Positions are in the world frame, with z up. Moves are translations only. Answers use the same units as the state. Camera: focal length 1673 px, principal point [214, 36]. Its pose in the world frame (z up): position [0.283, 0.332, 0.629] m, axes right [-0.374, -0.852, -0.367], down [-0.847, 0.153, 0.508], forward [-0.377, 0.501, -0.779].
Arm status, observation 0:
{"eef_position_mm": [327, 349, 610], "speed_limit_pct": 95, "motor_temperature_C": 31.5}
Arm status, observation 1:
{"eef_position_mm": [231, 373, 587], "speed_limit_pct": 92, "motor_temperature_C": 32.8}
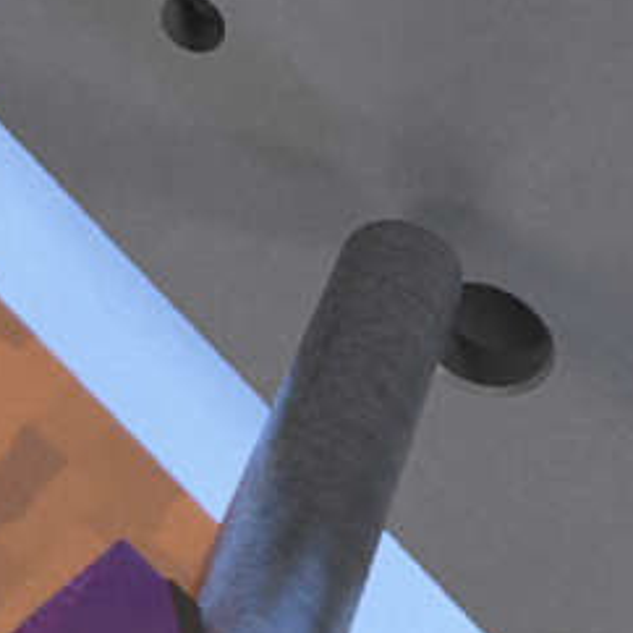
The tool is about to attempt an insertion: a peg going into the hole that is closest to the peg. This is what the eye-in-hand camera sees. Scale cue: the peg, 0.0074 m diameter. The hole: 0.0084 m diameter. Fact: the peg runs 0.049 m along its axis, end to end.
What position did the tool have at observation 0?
[327, 349, 610]
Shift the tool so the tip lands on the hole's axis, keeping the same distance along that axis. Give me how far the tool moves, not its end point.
[-9, -1, 0]
